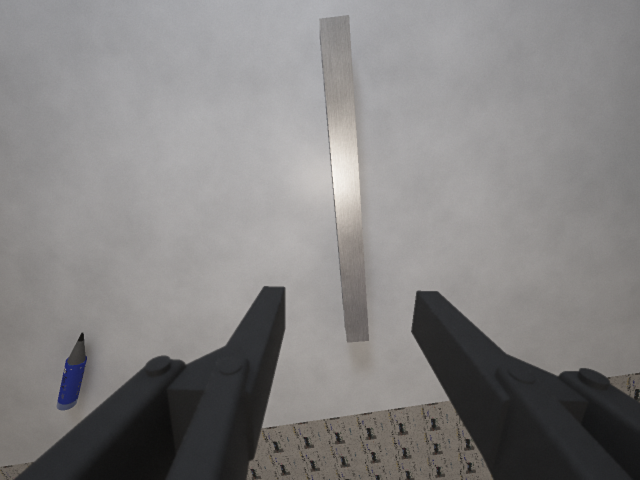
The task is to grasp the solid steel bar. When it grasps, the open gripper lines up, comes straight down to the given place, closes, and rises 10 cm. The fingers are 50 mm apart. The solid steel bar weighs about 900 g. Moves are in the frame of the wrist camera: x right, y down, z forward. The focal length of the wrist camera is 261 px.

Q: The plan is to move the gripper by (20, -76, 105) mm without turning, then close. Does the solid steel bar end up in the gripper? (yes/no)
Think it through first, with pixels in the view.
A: Open fingertips: (328, 177) and (391, 179)
Their height above the table: 13 mm
Way in: clear.
The fingers overlap it by 11 mm from their tips.
Width at the pads: 20 mm
Once gripped, the pads press on it head-on.
Weight: about 900 g
Center of mass: (346, 202), 20 mm horizontally from the middle of where it's gripped
The pads can hold that.
Answer: yes
